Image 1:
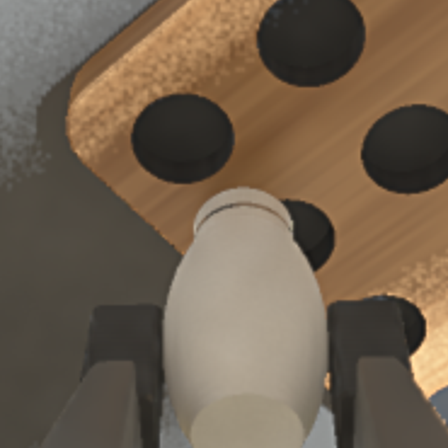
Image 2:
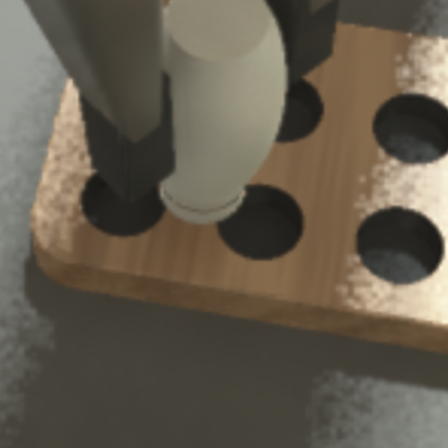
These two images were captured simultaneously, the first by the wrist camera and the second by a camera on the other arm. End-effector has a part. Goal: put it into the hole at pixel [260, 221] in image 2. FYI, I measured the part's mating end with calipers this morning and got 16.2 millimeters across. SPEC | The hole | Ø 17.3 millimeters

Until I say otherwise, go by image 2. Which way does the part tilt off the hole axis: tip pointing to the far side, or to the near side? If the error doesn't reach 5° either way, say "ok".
ok
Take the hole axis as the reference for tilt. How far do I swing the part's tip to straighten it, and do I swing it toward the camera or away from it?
2°, toward the camera
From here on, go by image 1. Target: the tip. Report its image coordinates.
(242, 226)
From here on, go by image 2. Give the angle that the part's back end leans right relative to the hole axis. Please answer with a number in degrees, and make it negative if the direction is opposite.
0
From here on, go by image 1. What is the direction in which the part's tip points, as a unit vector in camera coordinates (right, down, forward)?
[0.03, -0.59, 0.81]
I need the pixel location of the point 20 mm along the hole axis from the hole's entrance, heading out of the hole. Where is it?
(295, 309)
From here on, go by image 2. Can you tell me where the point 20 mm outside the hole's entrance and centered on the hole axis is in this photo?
(271, 163)
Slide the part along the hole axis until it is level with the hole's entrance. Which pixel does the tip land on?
(199, 212)
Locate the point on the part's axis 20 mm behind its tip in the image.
(207, 128)
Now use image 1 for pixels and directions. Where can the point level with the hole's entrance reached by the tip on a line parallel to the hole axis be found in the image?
(240, 198)
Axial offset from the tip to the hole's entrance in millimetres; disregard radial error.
9 mm
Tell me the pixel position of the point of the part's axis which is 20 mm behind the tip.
(244, 301)
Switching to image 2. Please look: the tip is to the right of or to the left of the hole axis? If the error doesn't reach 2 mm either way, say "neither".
Left
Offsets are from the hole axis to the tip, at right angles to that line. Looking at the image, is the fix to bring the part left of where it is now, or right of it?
The fix is to bring it right.
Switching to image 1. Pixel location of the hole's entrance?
(286, 241)
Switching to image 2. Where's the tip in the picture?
(201, 187)
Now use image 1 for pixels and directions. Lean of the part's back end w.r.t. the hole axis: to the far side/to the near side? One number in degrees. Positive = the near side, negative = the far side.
-1
